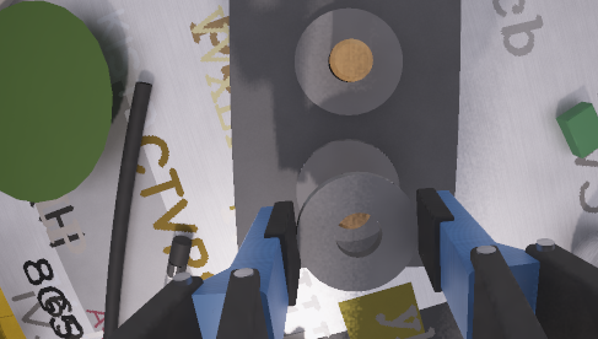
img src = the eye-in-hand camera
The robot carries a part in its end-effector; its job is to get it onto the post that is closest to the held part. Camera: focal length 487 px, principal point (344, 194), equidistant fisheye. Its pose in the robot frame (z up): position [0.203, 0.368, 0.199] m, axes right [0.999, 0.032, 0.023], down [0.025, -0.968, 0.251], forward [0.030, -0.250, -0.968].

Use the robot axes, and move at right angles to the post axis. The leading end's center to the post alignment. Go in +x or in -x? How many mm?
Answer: 2.1 mm -x
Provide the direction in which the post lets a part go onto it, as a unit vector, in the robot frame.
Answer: [0.00, 0.00, -1.00]
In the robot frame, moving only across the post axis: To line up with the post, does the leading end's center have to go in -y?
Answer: No
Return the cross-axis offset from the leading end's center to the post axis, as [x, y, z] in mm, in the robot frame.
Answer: [-2.1, 6.1, 0.0]
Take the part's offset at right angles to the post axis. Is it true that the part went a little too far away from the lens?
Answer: Yes
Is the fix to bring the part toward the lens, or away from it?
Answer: Toward the lens, 6.4 mm.
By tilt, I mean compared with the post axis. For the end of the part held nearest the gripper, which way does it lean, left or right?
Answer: right
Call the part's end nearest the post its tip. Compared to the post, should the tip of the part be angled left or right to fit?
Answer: Right.
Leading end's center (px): (356, 230)
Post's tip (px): (350, 211)
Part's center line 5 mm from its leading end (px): (358, 235)
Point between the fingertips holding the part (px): (357, 228)
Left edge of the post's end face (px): (335, 213)
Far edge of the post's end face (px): (352, 226)
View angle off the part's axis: 20.4°
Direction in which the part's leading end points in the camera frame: [-0.13, -0.24, 0.96]
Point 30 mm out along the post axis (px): (354, 240)
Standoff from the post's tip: 3.2 mm
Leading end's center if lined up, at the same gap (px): (351, 213)
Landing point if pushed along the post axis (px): (356, 227)
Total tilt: 6.3°
